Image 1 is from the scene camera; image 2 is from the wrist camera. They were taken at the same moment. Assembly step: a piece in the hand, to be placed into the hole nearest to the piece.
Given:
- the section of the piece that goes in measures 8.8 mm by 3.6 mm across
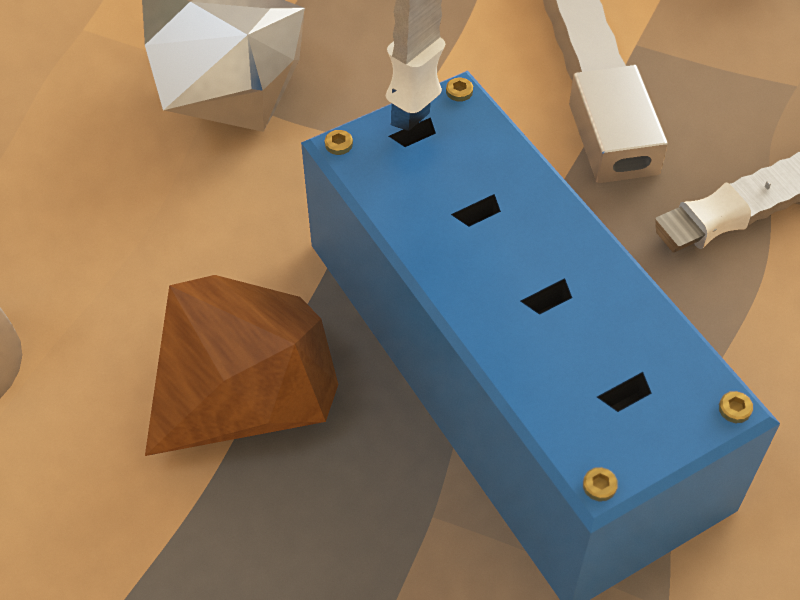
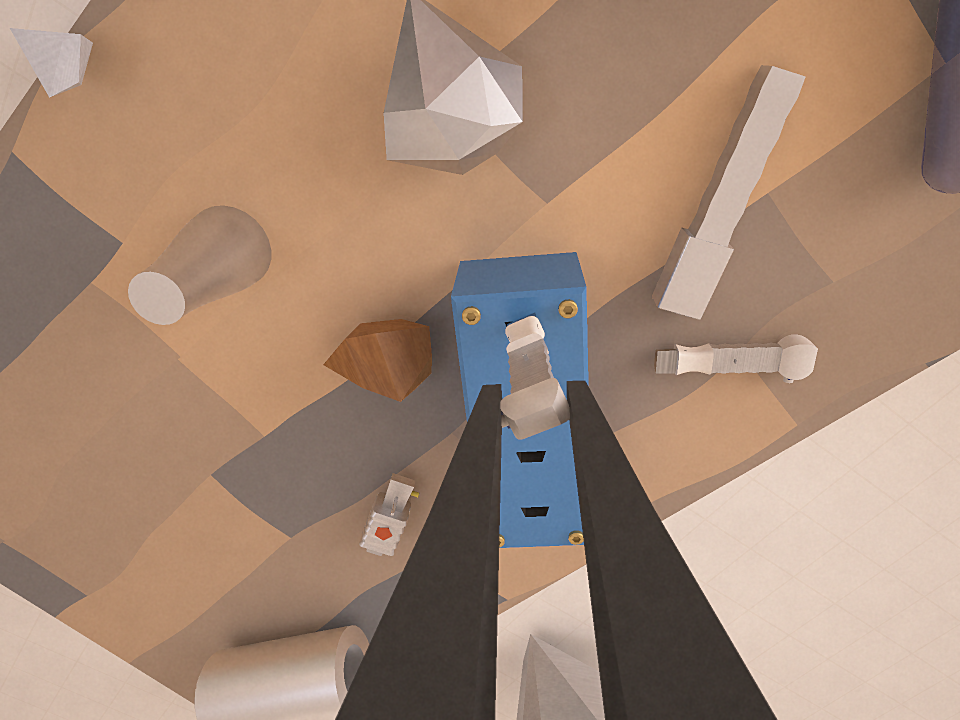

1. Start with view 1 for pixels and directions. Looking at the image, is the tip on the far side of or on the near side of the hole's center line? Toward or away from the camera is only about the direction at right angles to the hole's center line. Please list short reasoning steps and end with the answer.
View 1: tip at (412, 118), hole at (414, 133)
View 2: tip at (523, 323), hole at (521, 327)
Let g be the gap along the axis, d the offset away from view 1's camera, and s the offset to the right in view 1
s ≈ -0.6 mm
In view 1 it looks 2.9 mm out along the axis: 0.68 g + 0.73 d = 2.9
In view 2 it looks -1.2 mm out along the axis: 0.4 g - 0.81 d + 0.43 s = -1.2
Solving: g = 2.0 mm, d = 2.1 mm
Answer: far side
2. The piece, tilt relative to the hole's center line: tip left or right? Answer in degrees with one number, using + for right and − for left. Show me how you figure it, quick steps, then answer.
Tip at (412, 118)
20 mm back along its center line: (416, 39)
If it were straight, that would be at (412, 41)
The difference has a component of 4.3 px right
At about 5.5 px/mm, that's 4.3 / 5.5 = 0.8 mm
Its rear end leans asin(0.8 / 20) = 2° that way, so its tip points left
Answer: -2
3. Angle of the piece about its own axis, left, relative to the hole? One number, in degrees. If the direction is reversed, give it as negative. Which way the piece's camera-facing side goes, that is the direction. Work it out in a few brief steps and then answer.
Across its tip, its midline runs from (405, 114) to (419, 122)
Matched to the hole, that would run from (407, 112) to (416, 124)
So it's rolled about 20° right
Answer: -20
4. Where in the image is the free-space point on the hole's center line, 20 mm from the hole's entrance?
(415, 57)
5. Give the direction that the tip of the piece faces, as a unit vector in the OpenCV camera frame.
[-0.03, 0.60, 0.80]
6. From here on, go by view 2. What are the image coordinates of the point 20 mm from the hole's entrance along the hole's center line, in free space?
(522, 358)
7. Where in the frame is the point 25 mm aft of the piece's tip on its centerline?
(529, 362)
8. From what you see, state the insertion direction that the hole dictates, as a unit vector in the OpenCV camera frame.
[0.05, -0.46, 0.89]
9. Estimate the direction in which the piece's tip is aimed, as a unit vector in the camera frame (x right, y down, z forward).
[0.00, -0.45, 0.89]
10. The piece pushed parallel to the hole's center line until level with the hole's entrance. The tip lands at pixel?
(523, 320)
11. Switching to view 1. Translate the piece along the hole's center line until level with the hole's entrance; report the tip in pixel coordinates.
(412, 125)
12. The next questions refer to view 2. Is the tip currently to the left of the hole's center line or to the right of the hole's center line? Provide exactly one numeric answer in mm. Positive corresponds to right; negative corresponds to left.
0.6
